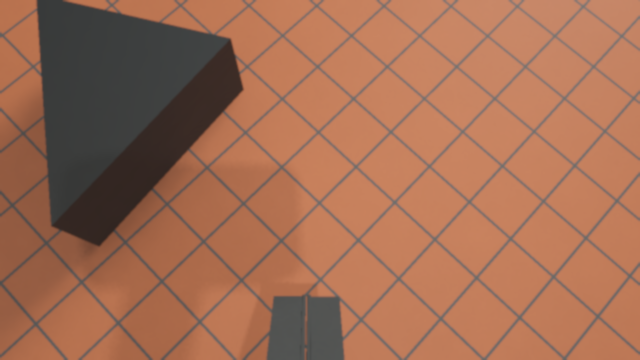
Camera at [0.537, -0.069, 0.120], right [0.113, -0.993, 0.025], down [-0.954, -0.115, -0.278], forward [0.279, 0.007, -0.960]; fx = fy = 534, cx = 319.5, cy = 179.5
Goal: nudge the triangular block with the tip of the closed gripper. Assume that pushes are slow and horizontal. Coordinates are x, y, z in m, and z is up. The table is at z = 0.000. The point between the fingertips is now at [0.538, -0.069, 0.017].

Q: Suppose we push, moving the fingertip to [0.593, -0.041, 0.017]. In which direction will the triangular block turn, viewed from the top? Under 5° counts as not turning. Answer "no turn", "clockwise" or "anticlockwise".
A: anticlockwise
